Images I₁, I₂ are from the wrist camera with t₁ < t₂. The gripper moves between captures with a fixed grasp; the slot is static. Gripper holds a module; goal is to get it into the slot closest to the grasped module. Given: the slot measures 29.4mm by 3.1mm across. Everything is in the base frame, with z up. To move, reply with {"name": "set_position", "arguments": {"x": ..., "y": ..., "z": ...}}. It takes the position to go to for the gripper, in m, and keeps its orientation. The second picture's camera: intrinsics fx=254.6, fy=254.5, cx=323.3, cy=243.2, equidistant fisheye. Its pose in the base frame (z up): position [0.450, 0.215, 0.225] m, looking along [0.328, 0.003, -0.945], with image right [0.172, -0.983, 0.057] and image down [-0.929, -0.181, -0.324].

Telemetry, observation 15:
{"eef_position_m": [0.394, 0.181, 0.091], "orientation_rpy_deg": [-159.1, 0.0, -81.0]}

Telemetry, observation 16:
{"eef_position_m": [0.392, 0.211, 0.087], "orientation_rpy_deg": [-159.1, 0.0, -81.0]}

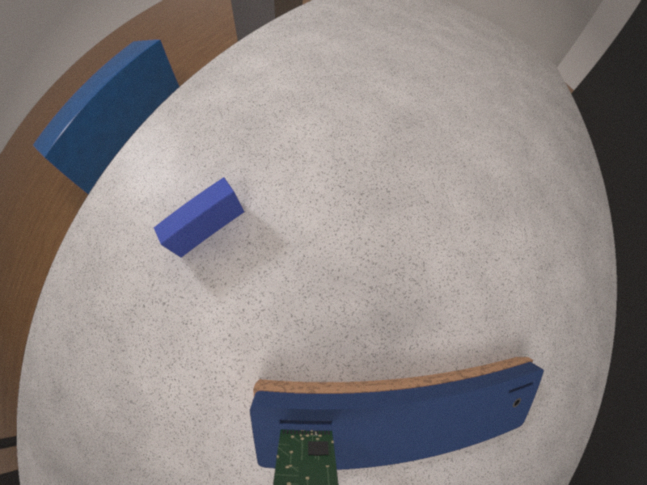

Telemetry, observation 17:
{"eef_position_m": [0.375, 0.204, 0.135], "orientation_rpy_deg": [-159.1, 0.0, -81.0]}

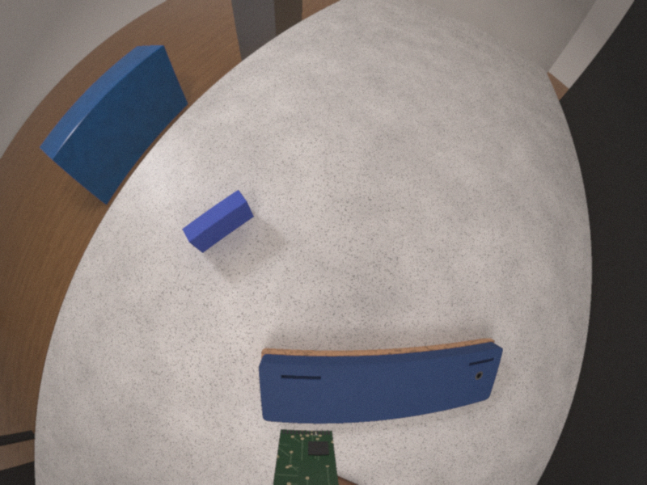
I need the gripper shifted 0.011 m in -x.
{"name": "set_position", "arguments": {"x": 0.364, "y": 0.204, "z": 0.135}}
